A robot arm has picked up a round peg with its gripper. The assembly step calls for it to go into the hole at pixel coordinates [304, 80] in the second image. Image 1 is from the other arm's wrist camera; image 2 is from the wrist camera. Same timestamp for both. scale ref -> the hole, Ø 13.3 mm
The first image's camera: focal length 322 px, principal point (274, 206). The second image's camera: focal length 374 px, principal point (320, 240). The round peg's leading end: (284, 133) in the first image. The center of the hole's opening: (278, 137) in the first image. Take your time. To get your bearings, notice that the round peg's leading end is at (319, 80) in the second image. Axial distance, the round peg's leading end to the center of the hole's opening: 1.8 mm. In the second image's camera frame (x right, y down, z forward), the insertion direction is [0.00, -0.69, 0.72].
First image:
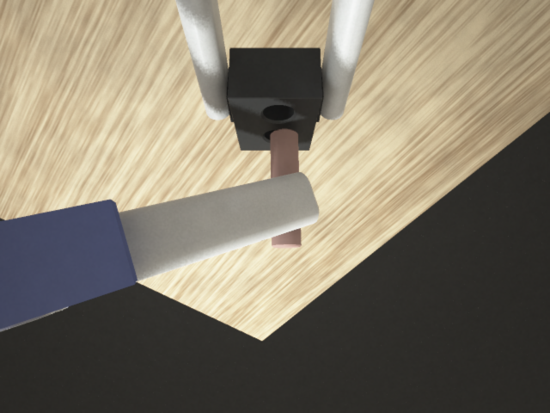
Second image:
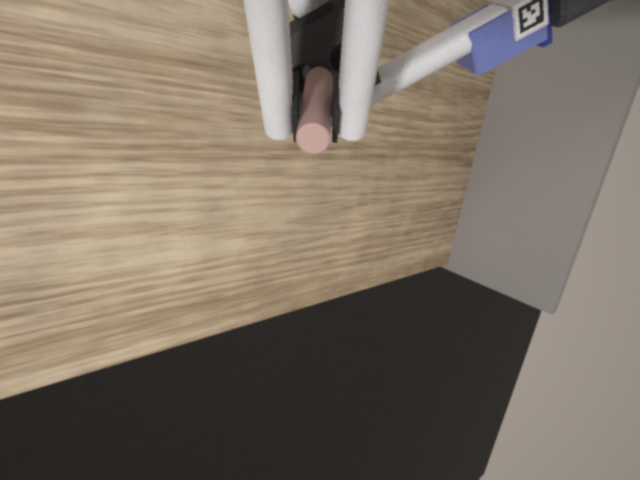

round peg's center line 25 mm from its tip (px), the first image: (285, 185)
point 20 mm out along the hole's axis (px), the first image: (278, 175)
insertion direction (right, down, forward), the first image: [0.00, -0.97, 0.25]
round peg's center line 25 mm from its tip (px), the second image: (316, 105)
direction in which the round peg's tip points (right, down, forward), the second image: [0.05, -0.72, 0.69]
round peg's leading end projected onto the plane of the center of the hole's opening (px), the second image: (319, 79)
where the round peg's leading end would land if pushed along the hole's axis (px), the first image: (284, 130)
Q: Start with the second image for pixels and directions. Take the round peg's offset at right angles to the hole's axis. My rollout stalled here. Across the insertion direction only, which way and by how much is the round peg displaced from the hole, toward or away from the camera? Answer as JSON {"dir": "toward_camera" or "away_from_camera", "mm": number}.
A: {"dir": "toward_camera", "mm": 1}
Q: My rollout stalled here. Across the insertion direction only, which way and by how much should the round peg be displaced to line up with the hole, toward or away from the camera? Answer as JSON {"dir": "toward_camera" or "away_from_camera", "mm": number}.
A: {"dir": "away_from_camera", "mm": 1}
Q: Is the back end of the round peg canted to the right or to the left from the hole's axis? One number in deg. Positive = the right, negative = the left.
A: -3
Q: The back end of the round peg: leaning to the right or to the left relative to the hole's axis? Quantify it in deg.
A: 3° left
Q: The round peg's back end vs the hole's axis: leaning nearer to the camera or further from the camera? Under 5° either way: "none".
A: none
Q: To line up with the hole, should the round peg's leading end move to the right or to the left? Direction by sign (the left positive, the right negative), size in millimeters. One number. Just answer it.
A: 7
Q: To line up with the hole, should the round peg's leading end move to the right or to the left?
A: left
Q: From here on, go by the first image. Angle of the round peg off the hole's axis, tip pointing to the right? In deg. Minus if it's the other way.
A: -1
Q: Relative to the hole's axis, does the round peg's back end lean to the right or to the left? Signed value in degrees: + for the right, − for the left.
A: 1
